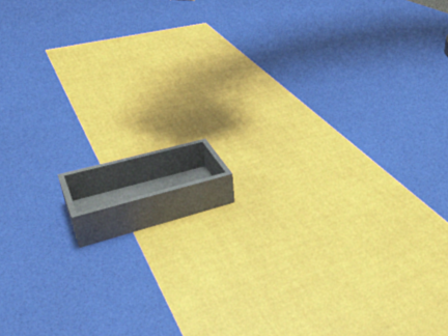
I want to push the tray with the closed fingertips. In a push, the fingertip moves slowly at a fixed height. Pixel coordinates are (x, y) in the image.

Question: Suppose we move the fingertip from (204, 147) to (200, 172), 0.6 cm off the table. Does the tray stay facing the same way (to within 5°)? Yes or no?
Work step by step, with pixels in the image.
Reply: In the image, it goes mostly down.
The center of mass is at (148, 192). Projected to the push's height, it's at (149, 197).
The push's line passes right of the center of mass.
Pushing down, right of the center of mass, turns it clockwise.
Answer: No
